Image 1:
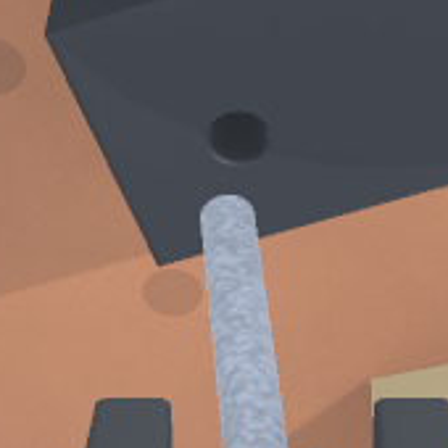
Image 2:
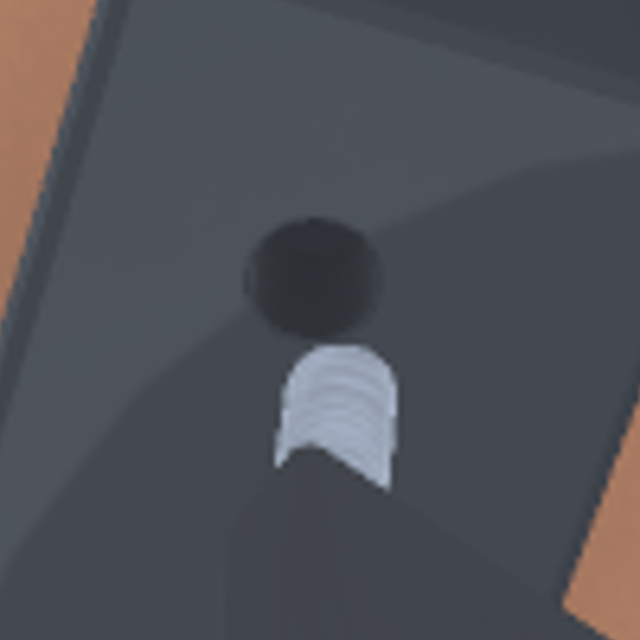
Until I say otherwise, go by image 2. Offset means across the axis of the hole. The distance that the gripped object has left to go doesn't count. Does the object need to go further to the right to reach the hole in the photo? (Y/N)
N
